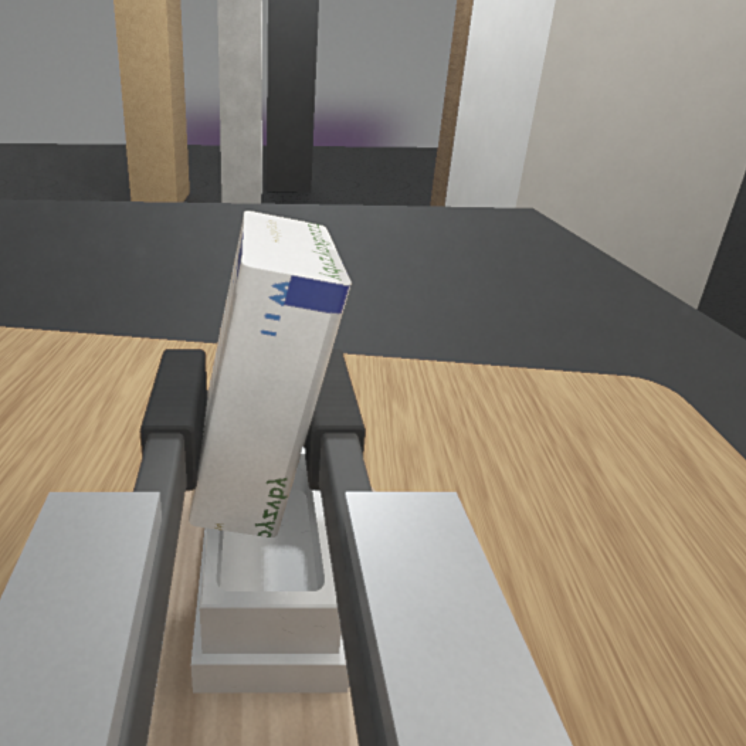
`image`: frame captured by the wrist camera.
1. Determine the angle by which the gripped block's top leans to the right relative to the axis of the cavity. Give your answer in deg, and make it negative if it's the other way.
12
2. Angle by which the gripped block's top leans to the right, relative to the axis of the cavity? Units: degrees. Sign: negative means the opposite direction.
12
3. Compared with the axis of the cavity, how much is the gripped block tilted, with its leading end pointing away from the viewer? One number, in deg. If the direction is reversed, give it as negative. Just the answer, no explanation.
-1
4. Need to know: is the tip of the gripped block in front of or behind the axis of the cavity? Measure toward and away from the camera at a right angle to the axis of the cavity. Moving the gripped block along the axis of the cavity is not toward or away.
behind
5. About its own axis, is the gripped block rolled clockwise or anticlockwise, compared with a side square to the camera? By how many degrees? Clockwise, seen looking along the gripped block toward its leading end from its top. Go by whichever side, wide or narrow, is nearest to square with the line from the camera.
8° anticlockwise
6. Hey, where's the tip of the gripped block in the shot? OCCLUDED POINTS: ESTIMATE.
(235, 470)
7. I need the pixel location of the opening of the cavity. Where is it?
(268, 511)
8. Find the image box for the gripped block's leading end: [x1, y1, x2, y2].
[187, 417, 278, 539]
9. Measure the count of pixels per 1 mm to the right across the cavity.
4.3
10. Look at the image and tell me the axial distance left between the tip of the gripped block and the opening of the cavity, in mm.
2.5
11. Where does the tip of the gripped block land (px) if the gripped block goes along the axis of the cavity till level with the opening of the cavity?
(235, 478)
